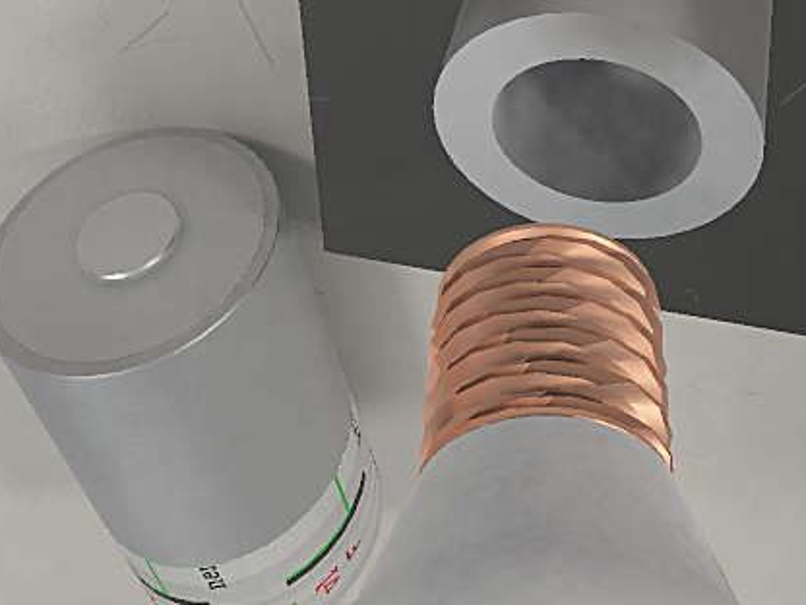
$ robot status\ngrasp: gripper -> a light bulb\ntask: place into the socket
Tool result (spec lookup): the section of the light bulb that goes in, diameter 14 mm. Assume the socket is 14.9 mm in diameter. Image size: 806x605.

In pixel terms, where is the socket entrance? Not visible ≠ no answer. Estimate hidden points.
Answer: [595, 133]

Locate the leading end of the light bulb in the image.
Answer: [546, 299]

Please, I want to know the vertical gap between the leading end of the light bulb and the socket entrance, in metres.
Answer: 0.0141

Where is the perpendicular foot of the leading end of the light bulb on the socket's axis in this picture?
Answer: [563, 307]

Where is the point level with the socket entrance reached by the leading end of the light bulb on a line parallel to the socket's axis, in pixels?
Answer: [581, 125]

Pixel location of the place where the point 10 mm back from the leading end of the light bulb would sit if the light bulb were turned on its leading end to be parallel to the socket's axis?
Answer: [516, 453]

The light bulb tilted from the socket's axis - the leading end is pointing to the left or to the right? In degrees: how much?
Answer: 8.7° left

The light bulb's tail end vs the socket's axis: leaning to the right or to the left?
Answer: right

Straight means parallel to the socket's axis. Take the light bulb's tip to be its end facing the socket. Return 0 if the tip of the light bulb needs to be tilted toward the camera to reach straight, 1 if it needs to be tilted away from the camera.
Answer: 0

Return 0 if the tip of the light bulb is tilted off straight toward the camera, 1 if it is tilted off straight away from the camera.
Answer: 1

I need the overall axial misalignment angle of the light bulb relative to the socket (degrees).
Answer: 13.1
